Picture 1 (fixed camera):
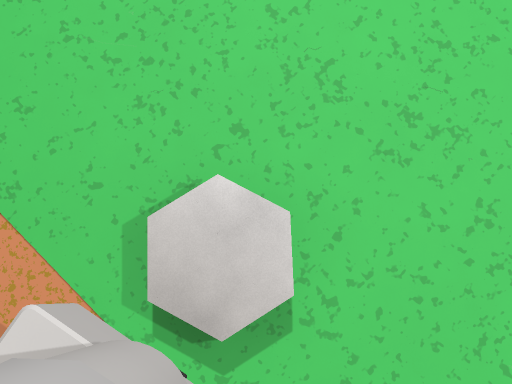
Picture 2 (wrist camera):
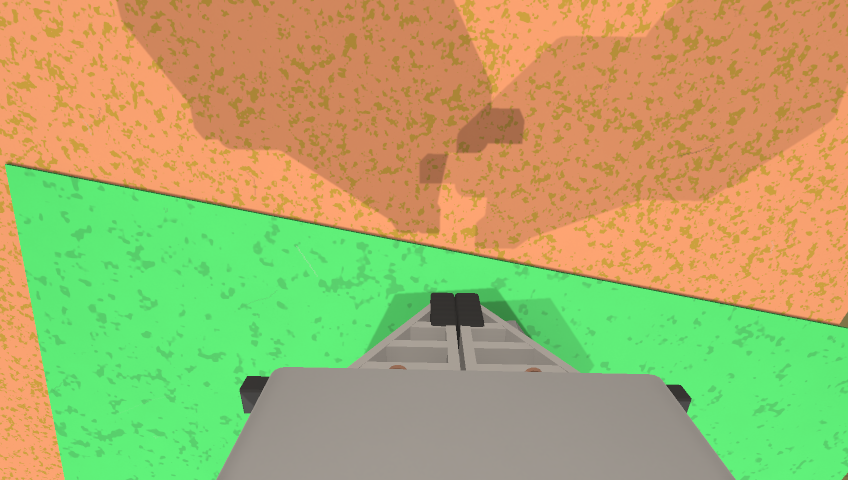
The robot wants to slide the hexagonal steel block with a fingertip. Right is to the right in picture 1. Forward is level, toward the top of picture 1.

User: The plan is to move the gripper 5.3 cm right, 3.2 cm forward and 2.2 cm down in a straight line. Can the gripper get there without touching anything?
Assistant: No.
